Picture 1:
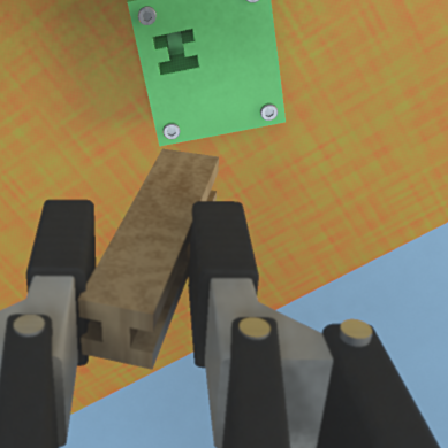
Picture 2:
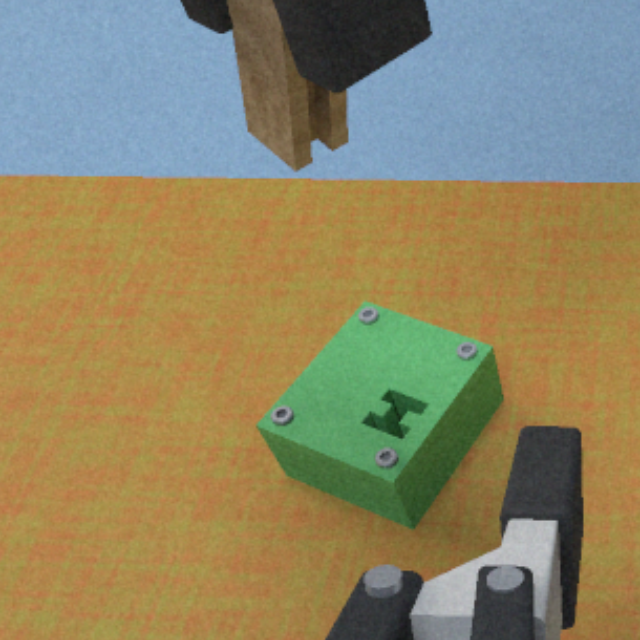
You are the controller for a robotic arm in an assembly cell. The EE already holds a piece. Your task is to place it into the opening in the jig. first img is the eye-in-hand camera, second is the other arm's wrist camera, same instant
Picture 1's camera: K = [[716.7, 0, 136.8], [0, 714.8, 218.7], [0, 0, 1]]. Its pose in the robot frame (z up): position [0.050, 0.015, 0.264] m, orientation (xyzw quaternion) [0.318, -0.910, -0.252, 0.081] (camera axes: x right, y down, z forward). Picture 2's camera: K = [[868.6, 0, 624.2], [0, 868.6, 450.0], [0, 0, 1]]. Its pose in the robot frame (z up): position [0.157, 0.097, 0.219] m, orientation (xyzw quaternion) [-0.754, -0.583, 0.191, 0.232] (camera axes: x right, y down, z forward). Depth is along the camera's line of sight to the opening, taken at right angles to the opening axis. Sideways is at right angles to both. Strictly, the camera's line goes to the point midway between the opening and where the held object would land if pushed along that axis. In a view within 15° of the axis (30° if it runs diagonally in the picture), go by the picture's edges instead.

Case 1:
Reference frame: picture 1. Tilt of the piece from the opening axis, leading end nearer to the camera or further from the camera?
Nearer
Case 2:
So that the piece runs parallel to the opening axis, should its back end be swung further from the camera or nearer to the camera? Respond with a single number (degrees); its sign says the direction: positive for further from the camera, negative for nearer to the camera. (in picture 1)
-2
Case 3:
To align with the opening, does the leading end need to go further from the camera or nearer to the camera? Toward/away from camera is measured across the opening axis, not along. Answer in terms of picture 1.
Nearer
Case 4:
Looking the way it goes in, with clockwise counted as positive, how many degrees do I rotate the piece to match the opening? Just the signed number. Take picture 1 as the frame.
-13
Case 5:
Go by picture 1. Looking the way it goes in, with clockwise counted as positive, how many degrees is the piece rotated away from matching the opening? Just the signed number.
+13
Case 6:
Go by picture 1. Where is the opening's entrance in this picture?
(176, 52)
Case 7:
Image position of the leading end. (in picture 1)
(189, 177)
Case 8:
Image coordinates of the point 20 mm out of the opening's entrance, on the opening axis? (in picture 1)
(178, 72)
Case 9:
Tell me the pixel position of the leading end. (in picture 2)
(298, 137)
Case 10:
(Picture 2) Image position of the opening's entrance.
(395, 413)
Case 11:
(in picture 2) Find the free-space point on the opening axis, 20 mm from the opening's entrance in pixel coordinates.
(377, 366)
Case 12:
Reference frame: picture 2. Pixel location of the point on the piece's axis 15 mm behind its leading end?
(293, 74)
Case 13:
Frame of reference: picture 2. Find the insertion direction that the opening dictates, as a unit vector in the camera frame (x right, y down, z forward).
[0.02, 0.57, 0.82]
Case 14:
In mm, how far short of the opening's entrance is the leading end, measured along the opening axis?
88.5 mm
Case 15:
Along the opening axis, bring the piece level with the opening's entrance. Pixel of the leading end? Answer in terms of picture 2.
(400, 408)
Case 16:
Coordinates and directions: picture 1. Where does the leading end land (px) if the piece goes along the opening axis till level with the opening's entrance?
(176, 58)
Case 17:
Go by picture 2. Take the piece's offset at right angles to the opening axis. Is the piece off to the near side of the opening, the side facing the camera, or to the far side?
far
